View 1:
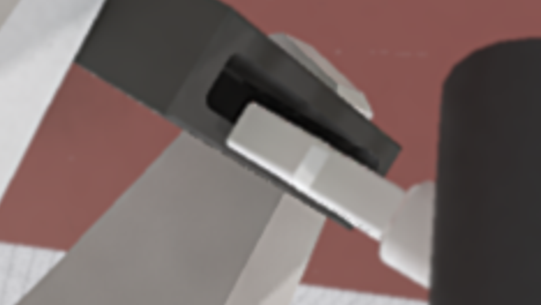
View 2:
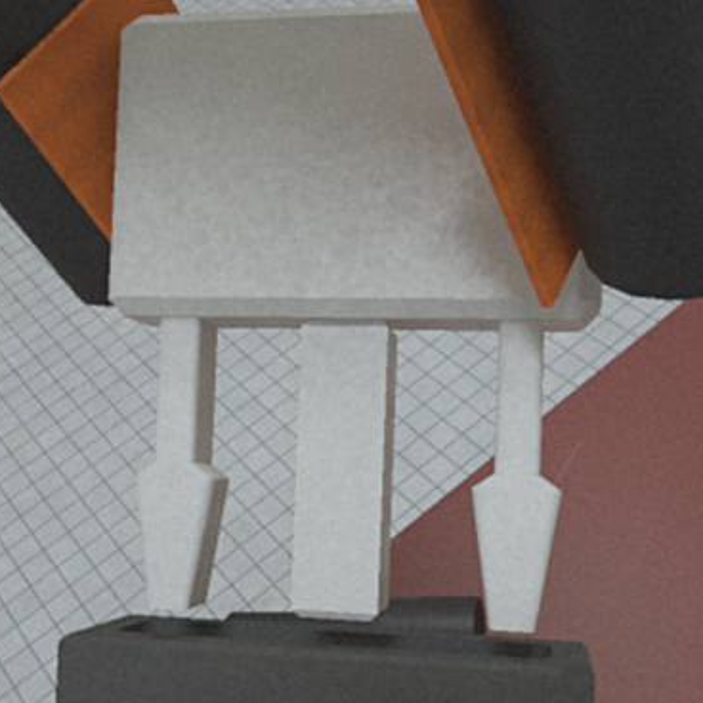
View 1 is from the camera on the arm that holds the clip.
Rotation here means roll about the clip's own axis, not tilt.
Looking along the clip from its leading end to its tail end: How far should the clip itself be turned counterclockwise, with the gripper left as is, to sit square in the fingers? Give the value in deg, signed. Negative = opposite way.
25

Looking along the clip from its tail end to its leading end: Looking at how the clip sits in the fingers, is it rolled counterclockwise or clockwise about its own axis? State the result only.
Counterclockwise

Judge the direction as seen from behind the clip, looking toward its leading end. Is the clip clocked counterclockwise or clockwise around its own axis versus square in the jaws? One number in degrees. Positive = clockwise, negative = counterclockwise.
-25

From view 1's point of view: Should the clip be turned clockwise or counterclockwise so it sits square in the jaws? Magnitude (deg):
25° clockwise
